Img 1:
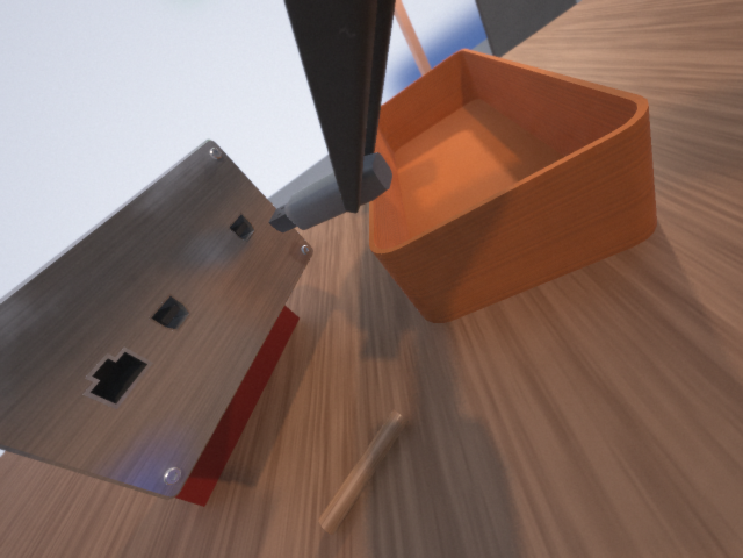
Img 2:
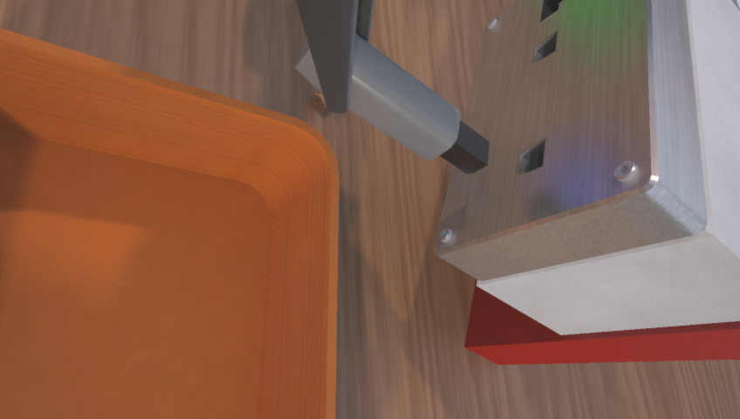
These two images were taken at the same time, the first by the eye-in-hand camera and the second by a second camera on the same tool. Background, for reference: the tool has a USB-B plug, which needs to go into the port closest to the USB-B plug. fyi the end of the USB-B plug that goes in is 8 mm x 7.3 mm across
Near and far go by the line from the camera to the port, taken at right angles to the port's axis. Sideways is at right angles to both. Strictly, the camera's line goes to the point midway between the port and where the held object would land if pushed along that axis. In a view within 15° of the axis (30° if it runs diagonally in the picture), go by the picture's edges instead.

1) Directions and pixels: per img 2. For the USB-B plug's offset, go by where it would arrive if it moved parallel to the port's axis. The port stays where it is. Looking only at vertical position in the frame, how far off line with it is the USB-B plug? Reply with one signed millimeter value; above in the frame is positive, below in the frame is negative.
-8 mm

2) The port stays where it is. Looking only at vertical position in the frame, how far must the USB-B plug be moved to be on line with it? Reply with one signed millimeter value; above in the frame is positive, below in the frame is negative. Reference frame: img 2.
+8 mm

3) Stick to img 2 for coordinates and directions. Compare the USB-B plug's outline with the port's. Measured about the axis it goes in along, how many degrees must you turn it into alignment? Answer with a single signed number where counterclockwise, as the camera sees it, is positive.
-6 degrees

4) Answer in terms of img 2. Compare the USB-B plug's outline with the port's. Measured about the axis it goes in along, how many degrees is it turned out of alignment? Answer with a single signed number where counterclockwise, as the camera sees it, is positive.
+6 degrees

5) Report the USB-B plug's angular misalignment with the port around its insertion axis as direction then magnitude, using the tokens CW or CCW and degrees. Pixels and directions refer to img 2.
CCW 6
